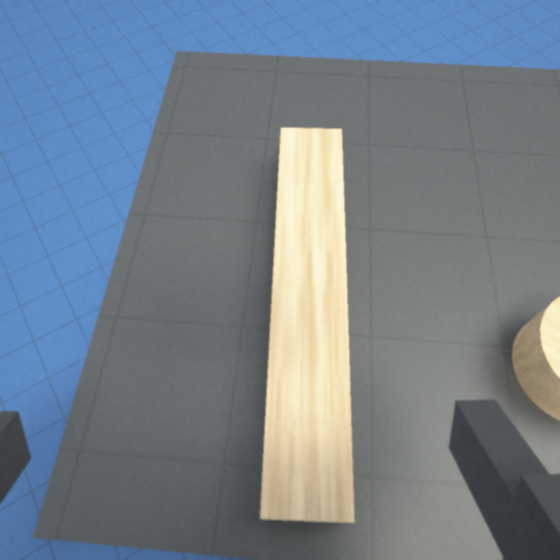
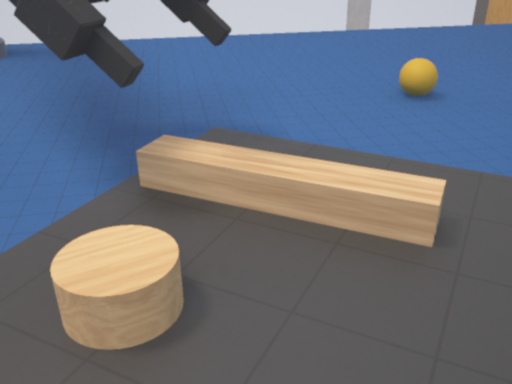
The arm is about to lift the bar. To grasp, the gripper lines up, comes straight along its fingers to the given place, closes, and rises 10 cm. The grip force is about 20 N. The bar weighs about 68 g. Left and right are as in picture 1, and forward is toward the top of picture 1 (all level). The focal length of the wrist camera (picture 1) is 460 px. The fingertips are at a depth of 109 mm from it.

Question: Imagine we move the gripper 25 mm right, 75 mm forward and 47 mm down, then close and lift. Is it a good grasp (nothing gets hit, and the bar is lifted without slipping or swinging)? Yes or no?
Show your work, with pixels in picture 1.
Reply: Open fingertips: (194, 261) and (441, 255)
Their height above the table: 26 mm
Way in: clear.
The fingers overlap it by 3 mm from their tips.
Width at the pads: 29 mm
Once gripped, the pads press on it about 5° from head-on.
Weight: about 68 g
Center of mass: (308, 294)
The pads can hold that.
Answer: Yes

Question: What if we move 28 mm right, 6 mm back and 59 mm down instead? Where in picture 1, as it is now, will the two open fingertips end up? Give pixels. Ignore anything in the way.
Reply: (188, 479) and (479, 472)

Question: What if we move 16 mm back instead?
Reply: (8, 507) and (462, 496)

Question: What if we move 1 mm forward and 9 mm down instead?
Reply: (45, 434) and (438, 425)

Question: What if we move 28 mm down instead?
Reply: (75, 449) and (419, 440)

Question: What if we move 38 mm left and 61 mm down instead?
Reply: (4, 463) and (287, 456)

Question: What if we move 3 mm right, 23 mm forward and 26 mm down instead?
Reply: (97, 369) and (419, 361)
